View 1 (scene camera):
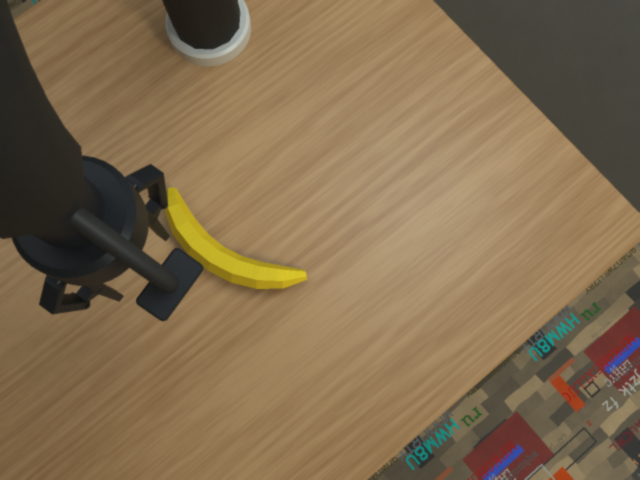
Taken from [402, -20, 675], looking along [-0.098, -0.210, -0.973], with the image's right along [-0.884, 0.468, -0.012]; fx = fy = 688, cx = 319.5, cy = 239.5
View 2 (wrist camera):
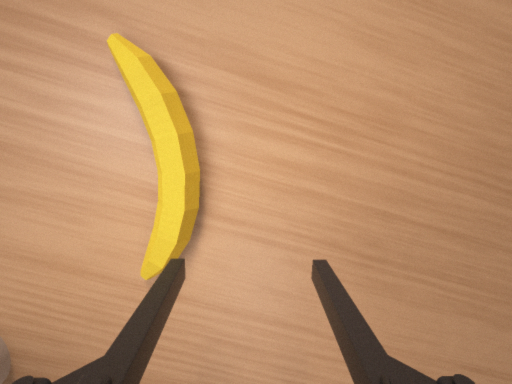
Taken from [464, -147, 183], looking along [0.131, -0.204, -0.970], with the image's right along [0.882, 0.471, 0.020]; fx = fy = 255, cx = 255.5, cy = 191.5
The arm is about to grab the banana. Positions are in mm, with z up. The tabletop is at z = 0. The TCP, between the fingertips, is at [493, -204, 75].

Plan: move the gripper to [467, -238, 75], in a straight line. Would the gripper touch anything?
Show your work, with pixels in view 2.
Path of the gripper's tip: [248, 268] to [169, 301]
Height above the table: 75 mm to 75 mm
Nothing is in the way.
Answer: No

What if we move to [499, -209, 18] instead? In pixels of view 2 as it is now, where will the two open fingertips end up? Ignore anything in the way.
[210, 233] and [295, 234]

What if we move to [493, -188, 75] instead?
[200, 240] and [330, 241]
